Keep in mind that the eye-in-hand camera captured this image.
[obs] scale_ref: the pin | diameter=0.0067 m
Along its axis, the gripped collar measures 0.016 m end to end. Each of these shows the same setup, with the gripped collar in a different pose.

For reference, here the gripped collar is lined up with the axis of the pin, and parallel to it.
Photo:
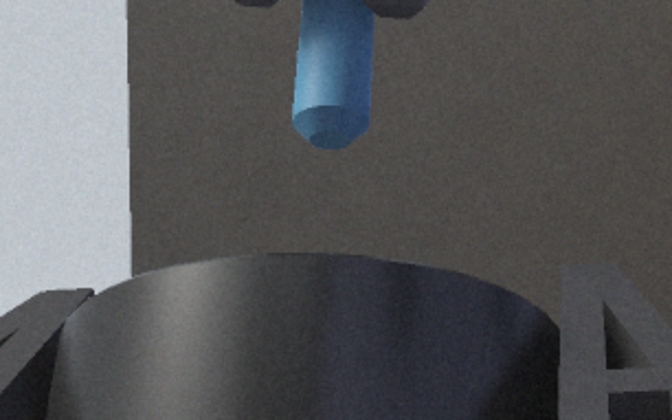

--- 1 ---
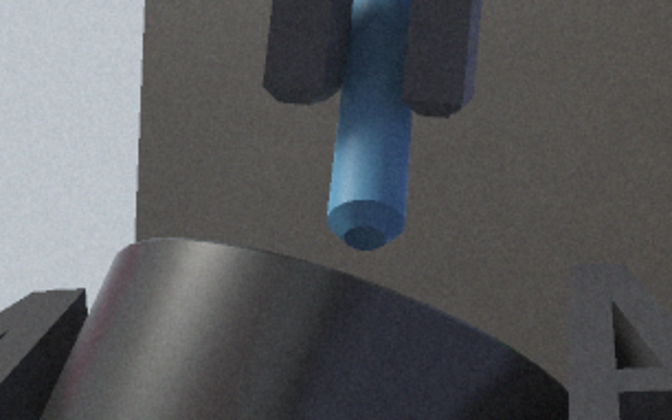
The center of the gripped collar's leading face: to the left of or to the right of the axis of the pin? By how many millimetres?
left, 0.6 mm

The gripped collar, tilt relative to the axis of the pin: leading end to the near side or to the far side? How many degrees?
near side, 15.0°

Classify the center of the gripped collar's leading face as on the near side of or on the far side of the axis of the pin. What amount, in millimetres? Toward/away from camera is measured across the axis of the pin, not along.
near side, 1.9 mm

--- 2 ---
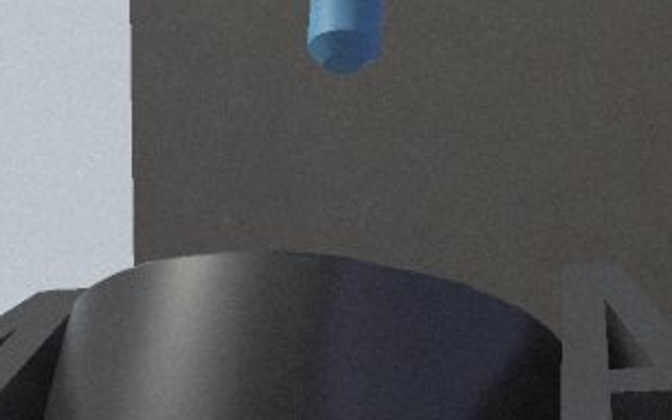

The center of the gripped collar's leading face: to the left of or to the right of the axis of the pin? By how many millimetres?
left, 0.3 mm

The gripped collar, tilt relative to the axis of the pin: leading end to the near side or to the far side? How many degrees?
near side, 1.1°

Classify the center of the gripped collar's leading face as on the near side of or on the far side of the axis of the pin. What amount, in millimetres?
near side, 2.1 mm

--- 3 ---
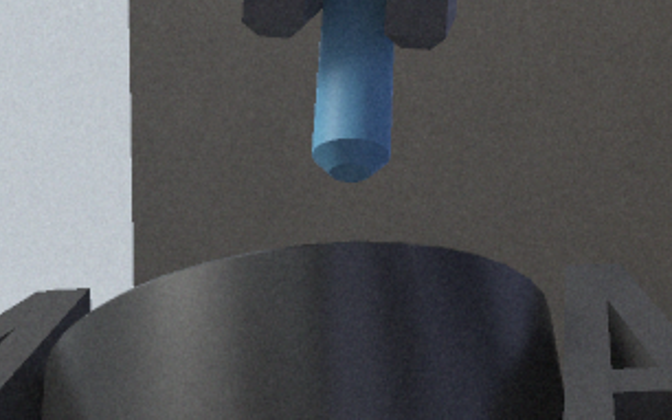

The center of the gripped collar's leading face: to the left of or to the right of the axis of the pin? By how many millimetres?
left, 2.8 mm

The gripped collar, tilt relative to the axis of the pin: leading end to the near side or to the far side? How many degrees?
far side, 1.8°

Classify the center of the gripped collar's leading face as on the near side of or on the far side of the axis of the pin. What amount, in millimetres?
near side, 0.1 mm

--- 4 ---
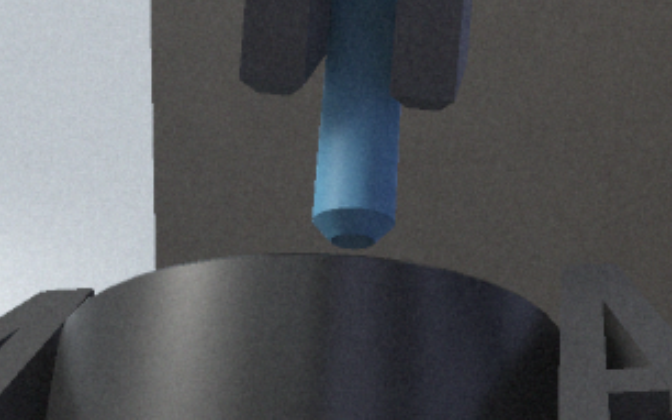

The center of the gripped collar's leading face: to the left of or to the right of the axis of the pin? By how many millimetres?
left, 2.3 mm

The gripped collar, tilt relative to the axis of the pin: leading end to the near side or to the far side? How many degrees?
far side, 3.7°

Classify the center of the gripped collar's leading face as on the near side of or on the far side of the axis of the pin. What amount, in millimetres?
far side, 2.0 mm
